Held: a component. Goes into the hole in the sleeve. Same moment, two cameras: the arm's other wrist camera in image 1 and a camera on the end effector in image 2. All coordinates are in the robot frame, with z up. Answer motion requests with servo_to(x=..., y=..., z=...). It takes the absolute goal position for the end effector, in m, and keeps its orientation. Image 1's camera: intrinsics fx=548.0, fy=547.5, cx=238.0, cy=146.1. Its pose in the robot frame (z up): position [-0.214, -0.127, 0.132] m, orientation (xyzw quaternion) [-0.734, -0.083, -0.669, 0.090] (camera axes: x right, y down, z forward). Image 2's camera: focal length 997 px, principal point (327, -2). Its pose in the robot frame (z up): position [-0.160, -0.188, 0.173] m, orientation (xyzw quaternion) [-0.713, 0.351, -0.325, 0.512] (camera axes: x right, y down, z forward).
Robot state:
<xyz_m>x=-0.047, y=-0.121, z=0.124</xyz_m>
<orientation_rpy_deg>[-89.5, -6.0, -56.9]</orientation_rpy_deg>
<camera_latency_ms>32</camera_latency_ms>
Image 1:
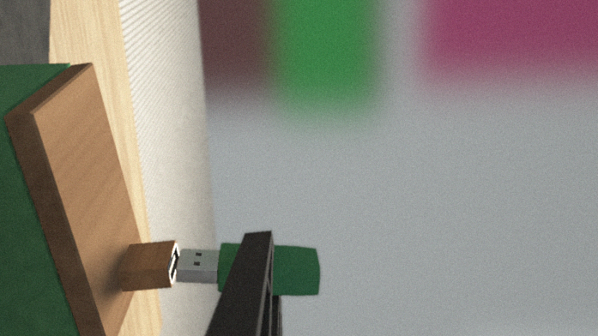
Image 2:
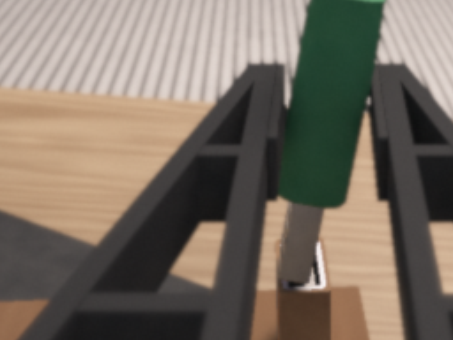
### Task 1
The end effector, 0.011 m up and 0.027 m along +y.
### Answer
servo_to(x=-0.047, y=-0.094, z=0.135)
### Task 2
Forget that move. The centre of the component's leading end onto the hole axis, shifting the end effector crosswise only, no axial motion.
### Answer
servo_to(x=-0.044, y=-0.120, z=0.124)
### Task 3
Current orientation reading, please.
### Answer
[-89.5, -6.0, -56.9]
